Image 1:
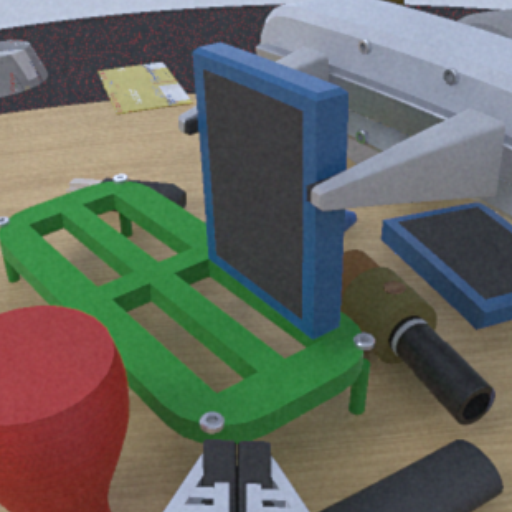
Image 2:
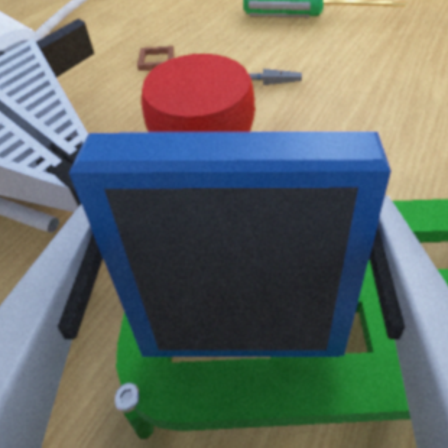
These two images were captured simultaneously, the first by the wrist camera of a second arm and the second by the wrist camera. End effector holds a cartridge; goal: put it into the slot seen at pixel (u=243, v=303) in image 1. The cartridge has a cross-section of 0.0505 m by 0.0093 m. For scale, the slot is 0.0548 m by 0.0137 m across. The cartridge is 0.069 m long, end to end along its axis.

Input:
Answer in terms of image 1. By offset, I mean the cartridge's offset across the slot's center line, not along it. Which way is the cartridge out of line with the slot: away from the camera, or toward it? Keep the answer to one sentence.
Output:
It is out of line toward the camera.

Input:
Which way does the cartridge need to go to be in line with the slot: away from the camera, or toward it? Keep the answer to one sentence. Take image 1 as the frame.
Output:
It needs to go away from the camera.

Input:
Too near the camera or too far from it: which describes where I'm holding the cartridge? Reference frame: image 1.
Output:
Too near the camera.

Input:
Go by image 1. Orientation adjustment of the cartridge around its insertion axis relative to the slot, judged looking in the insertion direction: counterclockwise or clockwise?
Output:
counterclockwise

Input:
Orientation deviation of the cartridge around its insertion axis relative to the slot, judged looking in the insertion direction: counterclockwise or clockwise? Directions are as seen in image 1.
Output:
clockwise

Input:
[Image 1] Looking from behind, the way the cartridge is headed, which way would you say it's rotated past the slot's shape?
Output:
Clockwise.

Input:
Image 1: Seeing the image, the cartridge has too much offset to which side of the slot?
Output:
The right
